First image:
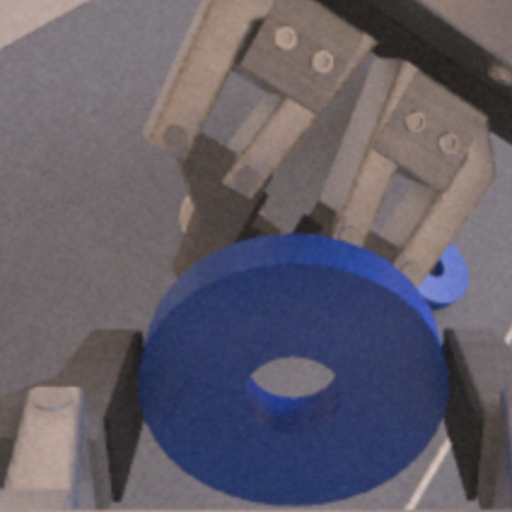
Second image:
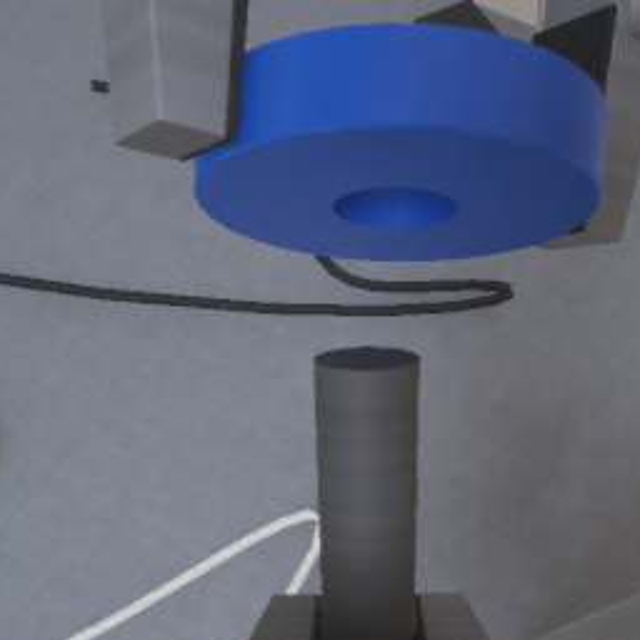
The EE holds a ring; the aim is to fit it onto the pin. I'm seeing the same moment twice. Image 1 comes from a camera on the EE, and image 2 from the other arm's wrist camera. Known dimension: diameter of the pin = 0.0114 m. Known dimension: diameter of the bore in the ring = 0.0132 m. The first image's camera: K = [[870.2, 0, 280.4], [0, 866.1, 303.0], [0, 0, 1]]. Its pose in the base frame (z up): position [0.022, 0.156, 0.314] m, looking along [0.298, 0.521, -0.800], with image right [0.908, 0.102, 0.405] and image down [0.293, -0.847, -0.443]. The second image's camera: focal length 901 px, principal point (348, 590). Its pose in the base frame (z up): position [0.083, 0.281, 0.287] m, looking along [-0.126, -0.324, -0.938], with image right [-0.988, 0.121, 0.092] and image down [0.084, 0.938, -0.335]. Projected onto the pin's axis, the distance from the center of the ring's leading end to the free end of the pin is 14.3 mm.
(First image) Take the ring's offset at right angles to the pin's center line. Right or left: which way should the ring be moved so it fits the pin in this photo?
right
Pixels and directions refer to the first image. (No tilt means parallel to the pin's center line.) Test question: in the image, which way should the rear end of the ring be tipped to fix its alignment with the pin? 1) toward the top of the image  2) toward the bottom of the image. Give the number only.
1
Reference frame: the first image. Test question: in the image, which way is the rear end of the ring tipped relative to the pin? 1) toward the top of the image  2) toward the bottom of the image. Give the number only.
2
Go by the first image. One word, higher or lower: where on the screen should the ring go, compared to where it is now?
higher
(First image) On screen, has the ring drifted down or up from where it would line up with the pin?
Down
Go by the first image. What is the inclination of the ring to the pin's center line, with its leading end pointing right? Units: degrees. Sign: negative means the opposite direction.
13
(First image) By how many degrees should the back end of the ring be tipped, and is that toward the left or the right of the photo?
13°, toward the right.
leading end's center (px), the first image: (292, 361)
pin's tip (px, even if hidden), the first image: (303, 314)
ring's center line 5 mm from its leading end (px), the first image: (293, 383)
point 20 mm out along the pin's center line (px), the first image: (339, 354)
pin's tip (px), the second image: (366, 358)
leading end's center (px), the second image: (395, 209)
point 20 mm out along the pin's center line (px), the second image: (364, 150)
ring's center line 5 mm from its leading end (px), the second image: (397, 159)
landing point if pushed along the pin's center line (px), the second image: (394, 347)
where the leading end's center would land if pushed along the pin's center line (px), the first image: (271, 332)
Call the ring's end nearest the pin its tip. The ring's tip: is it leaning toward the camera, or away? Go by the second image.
toward
